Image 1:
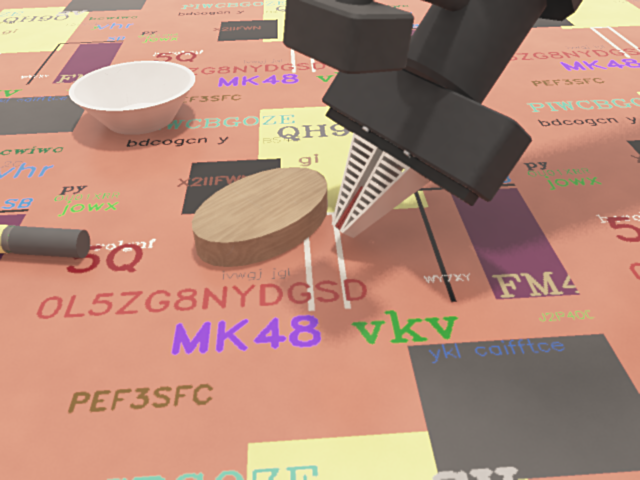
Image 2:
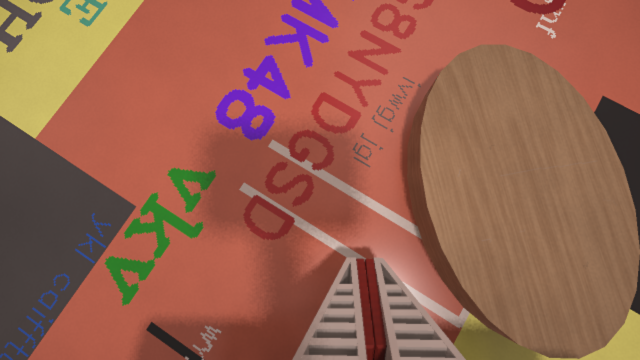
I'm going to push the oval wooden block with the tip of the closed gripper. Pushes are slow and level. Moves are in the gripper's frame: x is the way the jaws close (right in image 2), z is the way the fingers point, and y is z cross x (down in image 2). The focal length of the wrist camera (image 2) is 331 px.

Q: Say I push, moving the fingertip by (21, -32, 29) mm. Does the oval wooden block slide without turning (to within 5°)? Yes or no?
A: No

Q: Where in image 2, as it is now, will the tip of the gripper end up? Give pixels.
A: (426, 128)

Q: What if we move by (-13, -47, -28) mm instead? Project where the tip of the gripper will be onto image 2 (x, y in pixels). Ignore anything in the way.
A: (311, 188)

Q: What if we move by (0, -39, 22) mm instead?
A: (365, 117)

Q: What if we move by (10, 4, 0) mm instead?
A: (395, 280)
